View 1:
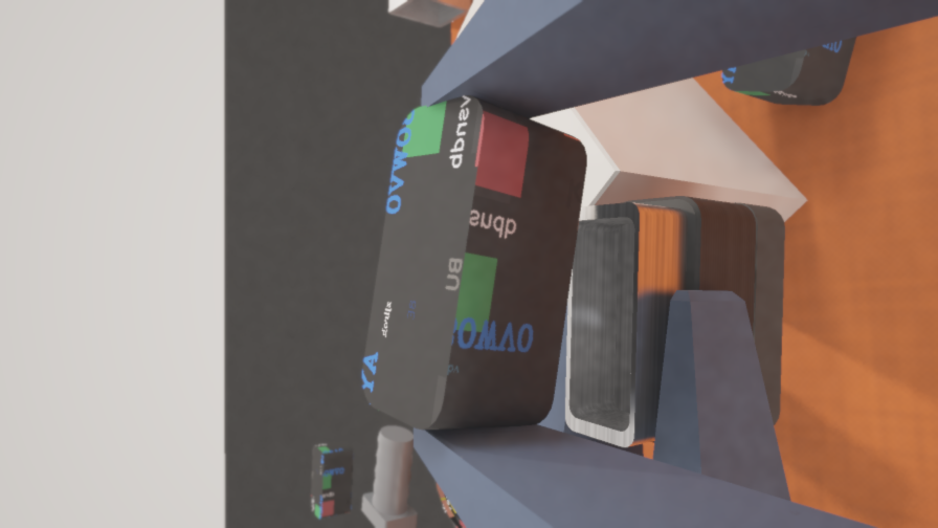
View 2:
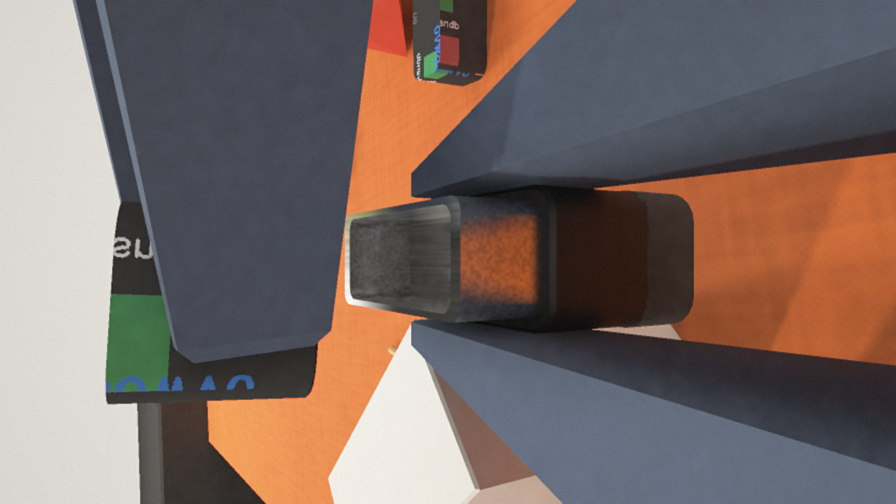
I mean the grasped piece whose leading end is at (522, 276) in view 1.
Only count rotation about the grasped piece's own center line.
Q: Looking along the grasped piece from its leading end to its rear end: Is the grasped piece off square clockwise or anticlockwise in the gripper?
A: Anticlockwise
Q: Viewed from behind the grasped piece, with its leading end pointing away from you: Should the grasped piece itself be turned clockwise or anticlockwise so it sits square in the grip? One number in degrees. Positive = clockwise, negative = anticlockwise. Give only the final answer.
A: -3.0
